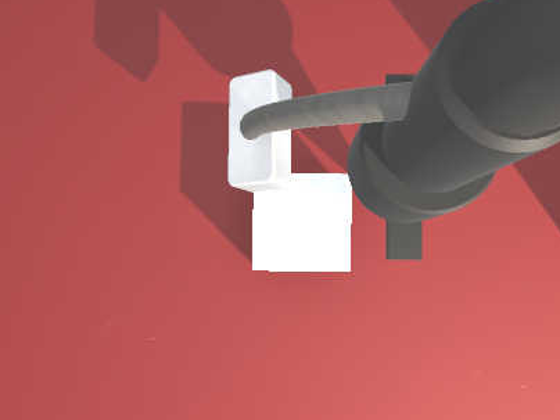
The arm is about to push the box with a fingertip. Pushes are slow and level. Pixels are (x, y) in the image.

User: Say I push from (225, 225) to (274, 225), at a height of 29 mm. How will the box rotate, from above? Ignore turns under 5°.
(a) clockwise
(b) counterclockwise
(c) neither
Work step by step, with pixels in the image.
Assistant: In the image, it goes mostly right.
The center of mass is at (300, 225).
The push's line passes through the center of mass.
Pushing right, through the center of mass, slides it with almost no turn.
Answer: c
